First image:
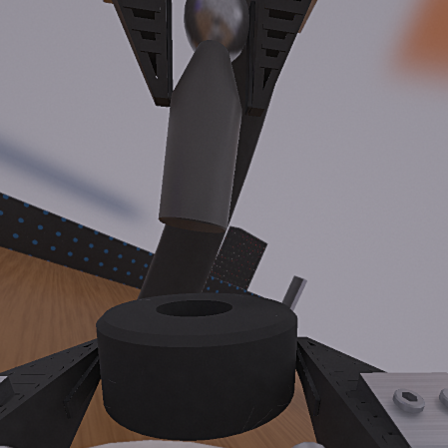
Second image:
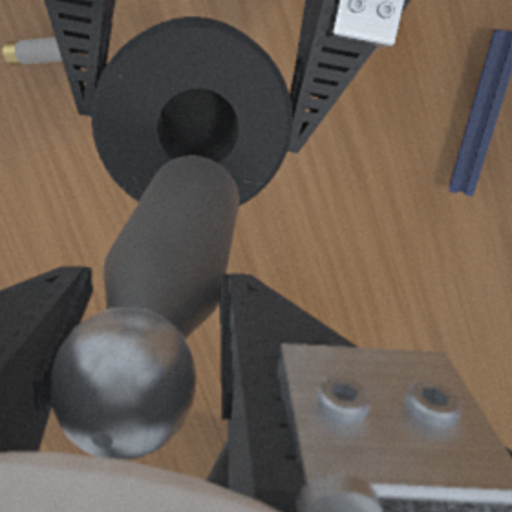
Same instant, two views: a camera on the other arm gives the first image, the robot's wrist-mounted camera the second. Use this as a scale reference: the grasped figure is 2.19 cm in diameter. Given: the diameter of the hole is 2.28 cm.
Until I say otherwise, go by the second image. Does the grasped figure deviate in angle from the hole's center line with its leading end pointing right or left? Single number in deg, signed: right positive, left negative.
+8
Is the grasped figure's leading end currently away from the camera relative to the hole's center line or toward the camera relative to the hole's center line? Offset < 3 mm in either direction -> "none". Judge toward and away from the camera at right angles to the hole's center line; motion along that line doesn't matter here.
Away
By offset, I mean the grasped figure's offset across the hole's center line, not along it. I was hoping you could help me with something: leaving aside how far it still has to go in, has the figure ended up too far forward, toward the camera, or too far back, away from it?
back
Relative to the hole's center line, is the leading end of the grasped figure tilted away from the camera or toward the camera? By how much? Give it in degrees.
4° toward
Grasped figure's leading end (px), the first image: [193, 226]
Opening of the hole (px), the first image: [194, 307]
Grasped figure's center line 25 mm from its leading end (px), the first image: [202, 145]
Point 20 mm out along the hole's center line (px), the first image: [193, 238]
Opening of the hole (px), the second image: [198, 129]
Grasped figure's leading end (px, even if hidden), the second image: [194, 197]
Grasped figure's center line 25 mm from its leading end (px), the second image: [174, 249]
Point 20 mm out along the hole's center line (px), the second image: [197, 149]
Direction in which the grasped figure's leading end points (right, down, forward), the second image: [0.15, -0.42, 0.90]
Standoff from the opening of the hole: 24.2 mm
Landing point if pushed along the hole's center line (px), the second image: [195, 166]
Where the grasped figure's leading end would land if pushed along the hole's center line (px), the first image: [195, 300]
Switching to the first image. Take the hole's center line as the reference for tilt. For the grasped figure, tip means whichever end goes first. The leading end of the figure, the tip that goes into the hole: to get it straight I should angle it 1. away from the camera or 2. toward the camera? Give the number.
1
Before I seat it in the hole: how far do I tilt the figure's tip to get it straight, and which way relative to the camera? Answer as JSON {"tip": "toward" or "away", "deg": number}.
{"tip": "away", "deg": 4}
